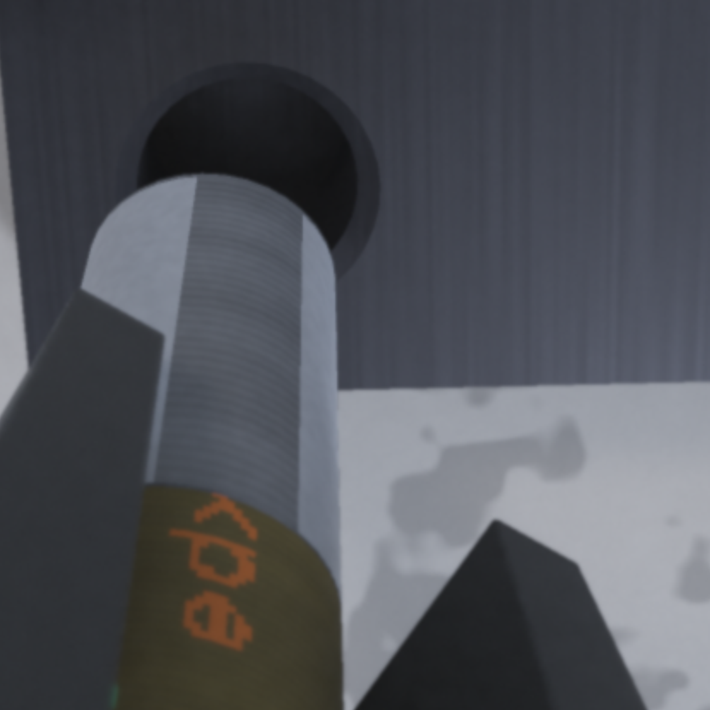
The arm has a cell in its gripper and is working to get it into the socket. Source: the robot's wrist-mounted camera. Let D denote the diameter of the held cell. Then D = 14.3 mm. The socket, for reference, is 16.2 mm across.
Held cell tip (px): x=210, y=274
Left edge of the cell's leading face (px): x=89, y=266
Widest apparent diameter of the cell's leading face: 245 px
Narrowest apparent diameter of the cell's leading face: 197 px
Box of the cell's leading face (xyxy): [89, 171, 333, 369]
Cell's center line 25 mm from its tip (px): x=170, y=631
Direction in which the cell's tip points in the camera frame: [0.12, -0.47, 0.87]
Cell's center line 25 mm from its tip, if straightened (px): x=193, y=512
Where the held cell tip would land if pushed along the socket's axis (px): x=218, y=171
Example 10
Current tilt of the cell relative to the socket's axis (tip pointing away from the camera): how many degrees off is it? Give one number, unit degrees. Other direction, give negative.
-14
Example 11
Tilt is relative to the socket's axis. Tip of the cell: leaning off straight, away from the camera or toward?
Toward
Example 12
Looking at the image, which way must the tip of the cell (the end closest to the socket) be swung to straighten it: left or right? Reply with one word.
left
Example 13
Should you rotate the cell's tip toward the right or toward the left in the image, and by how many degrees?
Toward the left, 2°
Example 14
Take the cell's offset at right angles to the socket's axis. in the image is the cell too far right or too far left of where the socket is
too far left
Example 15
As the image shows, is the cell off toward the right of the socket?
No
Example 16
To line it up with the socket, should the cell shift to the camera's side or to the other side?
the other side
